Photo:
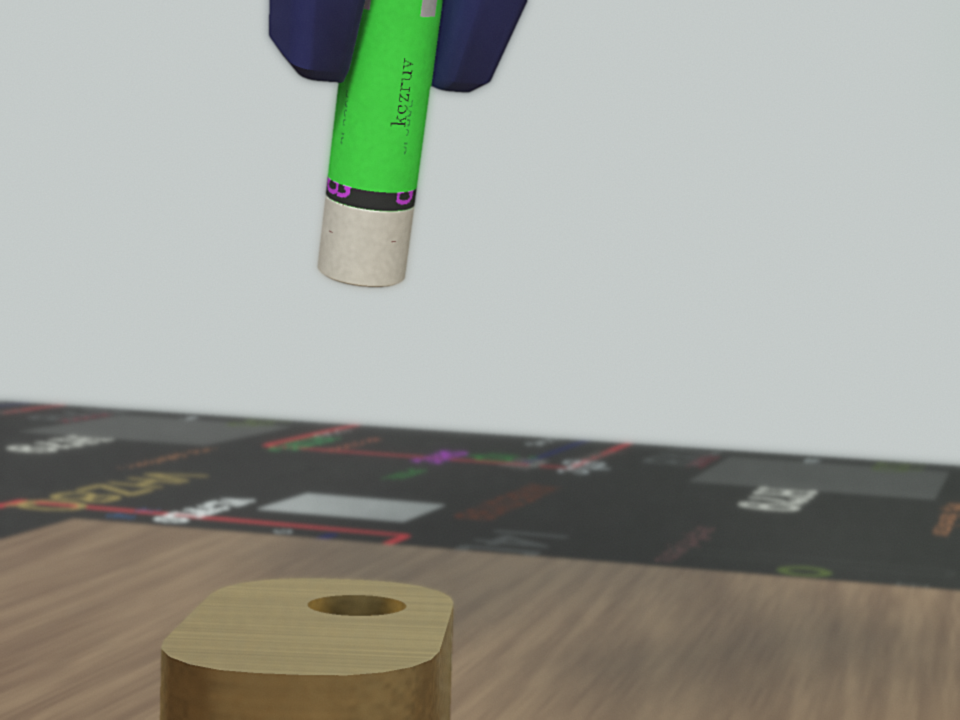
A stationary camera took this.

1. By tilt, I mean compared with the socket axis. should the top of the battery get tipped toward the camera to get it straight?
no
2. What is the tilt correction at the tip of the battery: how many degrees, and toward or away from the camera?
16° toward the camera
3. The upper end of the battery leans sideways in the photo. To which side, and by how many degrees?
Right, 5°
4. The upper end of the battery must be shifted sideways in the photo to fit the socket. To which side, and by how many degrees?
Left, 5°
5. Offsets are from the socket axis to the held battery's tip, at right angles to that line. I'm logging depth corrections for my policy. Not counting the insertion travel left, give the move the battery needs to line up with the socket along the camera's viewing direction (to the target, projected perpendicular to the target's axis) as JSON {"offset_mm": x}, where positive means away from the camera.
{"offset_mm": -1.3}
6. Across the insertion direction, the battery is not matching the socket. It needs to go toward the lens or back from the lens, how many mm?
Toward the lens, 1.3 mm.
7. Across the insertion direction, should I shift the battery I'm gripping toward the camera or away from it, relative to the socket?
I should shift it toward the camera.
